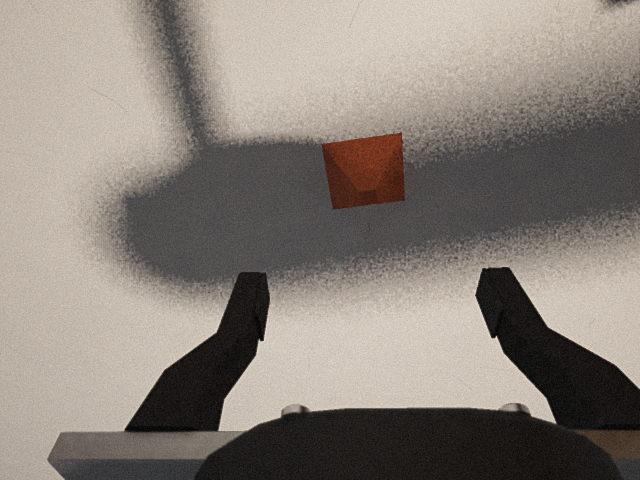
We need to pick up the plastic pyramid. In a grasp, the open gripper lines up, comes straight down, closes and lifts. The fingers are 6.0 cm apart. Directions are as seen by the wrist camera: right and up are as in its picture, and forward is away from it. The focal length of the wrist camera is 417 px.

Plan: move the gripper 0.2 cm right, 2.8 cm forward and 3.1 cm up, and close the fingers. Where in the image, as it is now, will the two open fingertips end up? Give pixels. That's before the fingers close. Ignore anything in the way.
[284, 189] and [454, 185]

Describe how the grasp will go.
The fingers miss it, and close on air.

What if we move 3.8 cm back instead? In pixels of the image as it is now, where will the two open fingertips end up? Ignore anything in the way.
[244, 306] and [553, 301]

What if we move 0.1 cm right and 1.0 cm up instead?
[272, 251] and [483, 247]
